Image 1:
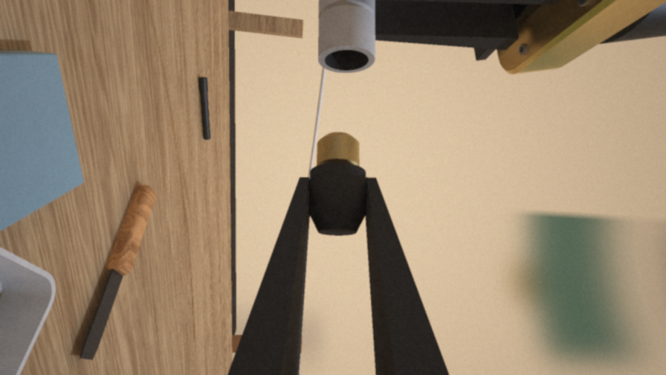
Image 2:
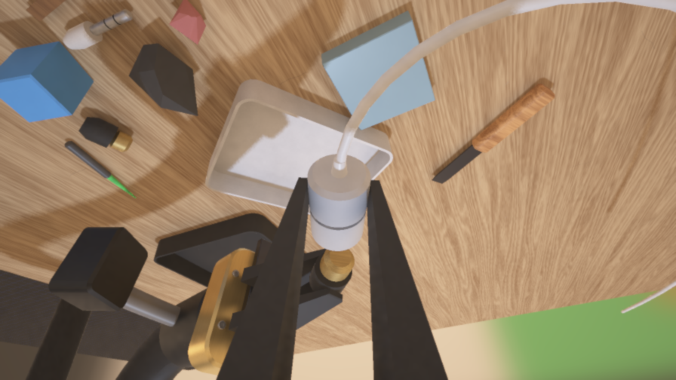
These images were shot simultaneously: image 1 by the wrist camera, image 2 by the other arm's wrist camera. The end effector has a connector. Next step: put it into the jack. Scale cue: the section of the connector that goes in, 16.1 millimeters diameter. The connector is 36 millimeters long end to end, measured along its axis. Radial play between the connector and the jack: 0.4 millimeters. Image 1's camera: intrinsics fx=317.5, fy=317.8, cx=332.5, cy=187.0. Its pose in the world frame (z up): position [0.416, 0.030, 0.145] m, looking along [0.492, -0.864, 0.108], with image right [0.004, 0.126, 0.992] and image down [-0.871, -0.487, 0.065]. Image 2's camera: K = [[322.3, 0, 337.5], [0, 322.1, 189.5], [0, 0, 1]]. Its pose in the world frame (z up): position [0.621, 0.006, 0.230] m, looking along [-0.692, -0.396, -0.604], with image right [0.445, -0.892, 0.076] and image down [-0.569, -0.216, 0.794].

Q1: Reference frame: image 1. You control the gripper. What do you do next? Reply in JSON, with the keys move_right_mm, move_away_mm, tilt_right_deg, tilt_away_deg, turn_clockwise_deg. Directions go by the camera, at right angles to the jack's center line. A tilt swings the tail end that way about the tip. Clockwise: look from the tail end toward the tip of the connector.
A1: {"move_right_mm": 3.0, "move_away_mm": -2.1, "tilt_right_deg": 0, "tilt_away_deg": 13, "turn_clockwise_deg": 0}
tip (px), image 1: (338,138)
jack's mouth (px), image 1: (346,60)
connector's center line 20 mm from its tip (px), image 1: (337,188)
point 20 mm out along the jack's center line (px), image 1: (346,111)
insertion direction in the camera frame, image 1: [0.01, -1.00, 0.08]
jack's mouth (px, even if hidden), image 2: (337,228)
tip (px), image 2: (340,256)
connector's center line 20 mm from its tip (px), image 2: (331,273)
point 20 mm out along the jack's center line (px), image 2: (336,251)
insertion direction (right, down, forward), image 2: [0.02, -0.65, -0.76]
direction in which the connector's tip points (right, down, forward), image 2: [0.25, -0.61, -0.75]
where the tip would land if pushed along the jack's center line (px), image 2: (342,222)
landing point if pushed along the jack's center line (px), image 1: (338,63)

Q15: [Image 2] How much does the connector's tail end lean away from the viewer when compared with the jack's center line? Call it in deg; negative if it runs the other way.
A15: 0

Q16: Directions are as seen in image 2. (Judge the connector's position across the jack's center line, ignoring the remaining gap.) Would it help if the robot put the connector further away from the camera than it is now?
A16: No

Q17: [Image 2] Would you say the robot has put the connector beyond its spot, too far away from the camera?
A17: Yes
